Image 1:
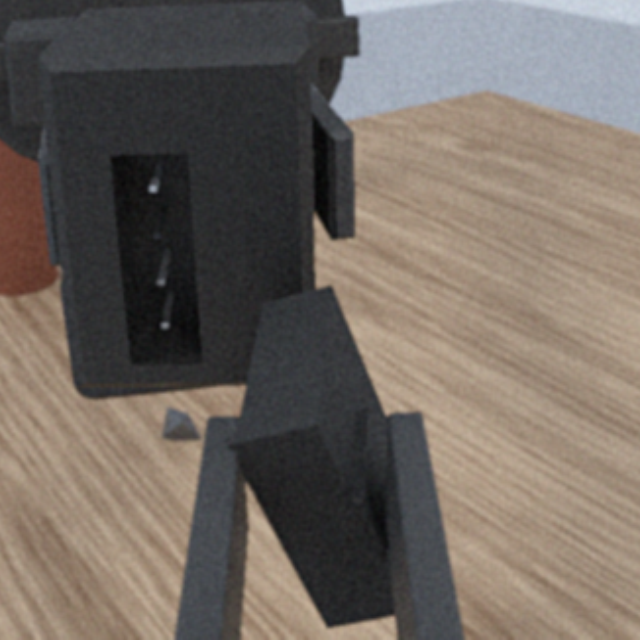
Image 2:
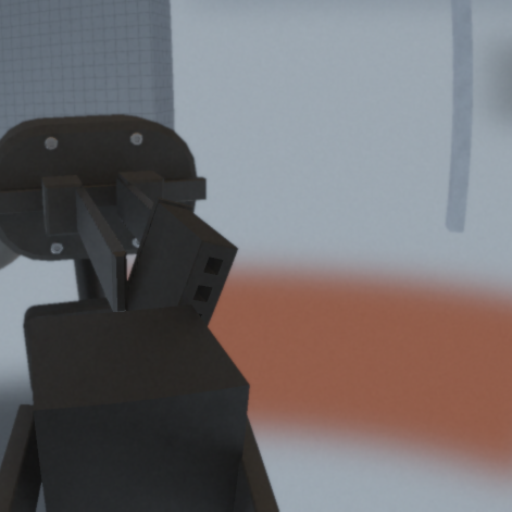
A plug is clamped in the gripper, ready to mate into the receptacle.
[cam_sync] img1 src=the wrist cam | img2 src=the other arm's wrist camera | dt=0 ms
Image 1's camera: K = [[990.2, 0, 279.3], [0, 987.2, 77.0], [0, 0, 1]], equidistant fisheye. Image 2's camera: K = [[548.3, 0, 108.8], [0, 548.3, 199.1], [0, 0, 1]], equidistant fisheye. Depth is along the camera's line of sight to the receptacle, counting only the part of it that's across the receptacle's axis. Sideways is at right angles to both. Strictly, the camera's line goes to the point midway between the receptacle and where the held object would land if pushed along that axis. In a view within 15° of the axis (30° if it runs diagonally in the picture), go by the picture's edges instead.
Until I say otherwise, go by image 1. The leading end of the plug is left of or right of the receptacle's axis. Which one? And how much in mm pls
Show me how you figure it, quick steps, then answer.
Leading end at [336, 381], receptacle at [157, 264]
Gap along the axis ≈ 1.2 mm
Pushed straight in, it lands at [335, 376]
Its miss has a component of 183.6 px right
Scale that way ≈ 8.36 px/mm
Offset = 183.6 / 8.36 = 22.0 mm
=> right, 22.0 mm
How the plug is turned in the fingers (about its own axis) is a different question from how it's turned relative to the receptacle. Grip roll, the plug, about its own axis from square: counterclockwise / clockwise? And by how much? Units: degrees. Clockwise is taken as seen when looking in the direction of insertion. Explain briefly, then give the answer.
Across its leading end, its midline runs from [303, 389] to [369, 372]
Square in the fingers, that would run from [301, 380] to [370, 381]
So it's rolled about 19° counterclockwise
=> counterclockwise, 19°
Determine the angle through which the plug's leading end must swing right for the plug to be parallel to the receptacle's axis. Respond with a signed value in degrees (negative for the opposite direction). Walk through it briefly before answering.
Leading end at [336, 381]
20 mm back along its center line: [326, 490]
If it were straight, that would be at [346, 478]
The difference has a component of 18.5 px left
At about 9.51 px/mm, that's 18.5 / 9.51 = 1.9 mm
Its back end leans asin(1.9 / 20) = 5° that way, so its leading end points right
=> -5
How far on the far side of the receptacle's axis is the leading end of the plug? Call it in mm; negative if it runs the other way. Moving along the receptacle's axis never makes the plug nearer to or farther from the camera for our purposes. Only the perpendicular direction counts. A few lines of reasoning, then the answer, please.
Leading end at [336, 381], receptacle at [157, 264]
Gap along the axis ≈ 1.2 mm
Pushed straight in, it lands at [335, 376]
Its miss has a component of 102.9 px farther from the camera
Scale that way ≈ 7.27 px/mm
Offset = 102.9 / 7.27 = 14.2 mm
=> +14.2
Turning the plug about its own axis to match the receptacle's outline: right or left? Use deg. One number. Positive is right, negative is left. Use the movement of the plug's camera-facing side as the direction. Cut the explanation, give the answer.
+19
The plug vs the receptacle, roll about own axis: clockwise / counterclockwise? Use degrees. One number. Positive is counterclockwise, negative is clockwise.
+19
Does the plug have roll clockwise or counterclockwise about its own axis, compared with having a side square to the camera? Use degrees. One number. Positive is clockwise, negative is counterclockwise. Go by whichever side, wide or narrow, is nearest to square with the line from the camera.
-23
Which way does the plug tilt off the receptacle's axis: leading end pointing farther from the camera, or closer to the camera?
closer
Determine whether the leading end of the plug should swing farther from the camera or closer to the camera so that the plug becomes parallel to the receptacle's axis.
farther
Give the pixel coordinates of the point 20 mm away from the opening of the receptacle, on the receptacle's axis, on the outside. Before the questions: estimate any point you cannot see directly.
[136, 348]
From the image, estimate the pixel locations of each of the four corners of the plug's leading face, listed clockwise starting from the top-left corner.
[263, 301], [332, 283], [402, 452], [339, 466]
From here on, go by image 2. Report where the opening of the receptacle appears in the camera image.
[97, 390]
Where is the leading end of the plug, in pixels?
[197, 307]
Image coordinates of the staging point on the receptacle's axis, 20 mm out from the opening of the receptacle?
[87, 345]
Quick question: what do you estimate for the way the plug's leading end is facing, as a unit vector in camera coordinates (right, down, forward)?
[0.25, 0.28, -0.93]
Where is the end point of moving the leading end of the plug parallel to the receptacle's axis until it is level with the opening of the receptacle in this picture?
[199, 309]
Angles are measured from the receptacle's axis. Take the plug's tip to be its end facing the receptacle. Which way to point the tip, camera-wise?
Toward the camera.
